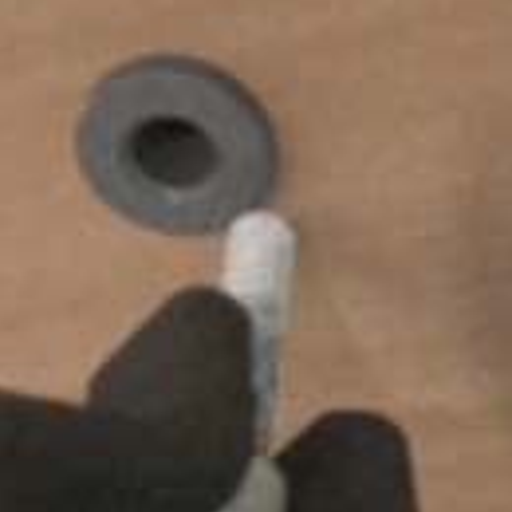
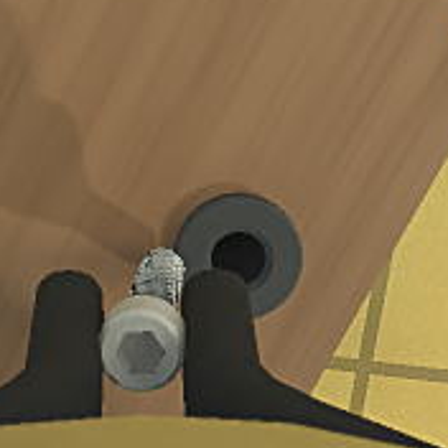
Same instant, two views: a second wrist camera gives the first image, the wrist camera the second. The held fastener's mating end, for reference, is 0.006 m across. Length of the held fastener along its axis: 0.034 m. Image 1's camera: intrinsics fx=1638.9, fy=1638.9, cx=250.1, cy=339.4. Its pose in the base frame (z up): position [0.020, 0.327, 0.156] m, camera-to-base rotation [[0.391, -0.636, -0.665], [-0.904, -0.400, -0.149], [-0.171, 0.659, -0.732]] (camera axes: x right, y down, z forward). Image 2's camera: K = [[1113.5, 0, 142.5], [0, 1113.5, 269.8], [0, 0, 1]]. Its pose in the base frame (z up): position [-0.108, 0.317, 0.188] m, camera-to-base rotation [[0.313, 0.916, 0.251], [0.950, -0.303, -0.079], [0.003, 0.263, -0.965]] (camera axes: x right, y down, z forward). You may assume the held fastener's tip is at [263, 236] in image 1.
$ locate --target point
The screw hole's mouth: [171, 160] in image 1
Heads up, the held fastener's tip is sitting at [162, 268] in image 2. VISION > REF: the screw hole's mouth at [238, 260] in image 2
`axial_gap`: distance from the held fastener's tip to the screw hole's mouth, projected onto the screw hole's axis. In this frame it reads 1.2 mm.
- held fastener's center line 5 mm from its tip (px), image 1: [257, 275]
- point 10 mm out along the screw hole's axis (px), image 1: [146, 230]
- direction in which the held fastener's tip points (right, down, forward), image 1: [0.11, -0.71, 0.70]
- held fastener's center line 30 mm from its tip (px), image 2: [143, 340]
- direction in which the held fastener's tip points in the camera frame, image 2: [0.08, -0.26, 0.96]
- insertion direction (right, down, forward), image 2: [0.00, -0.26, 0.96]
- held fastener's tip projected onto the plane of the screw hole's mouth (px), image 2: [161, 266]
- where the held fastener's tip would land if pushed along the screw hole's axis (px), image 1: [265, 227]

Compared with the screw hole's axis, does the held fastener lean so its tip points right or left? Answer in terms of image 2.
right

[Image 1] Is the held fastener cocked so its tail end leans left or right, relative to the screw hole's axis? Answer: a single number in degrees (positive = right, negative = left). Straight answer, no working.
4
